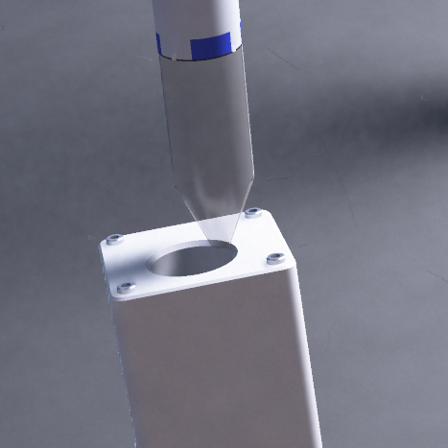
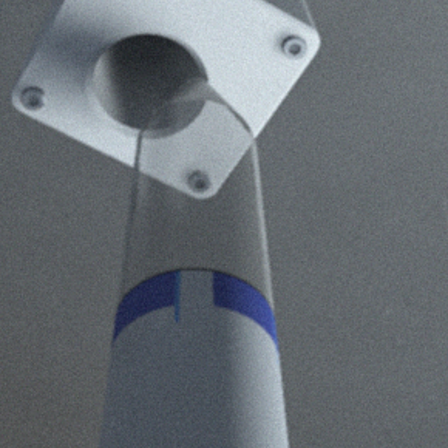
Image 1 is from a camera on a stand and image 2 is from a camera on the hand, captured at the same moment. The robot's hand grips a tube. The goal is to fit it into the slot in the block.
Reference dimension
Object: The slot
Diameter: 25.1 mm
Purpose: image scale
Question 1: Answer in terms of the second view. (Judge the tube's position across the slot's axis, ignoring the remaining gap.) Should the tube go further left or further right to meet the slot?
left

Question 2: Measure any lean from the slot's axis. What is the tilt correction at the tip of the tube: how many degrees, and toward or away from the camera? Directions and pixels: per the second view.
6.0° away from the camera

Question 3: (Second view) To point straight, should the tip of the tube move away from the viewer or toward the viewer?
away

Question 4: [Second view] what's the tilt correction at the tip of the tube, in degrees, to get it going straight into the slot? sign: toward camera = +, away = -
-6.0°
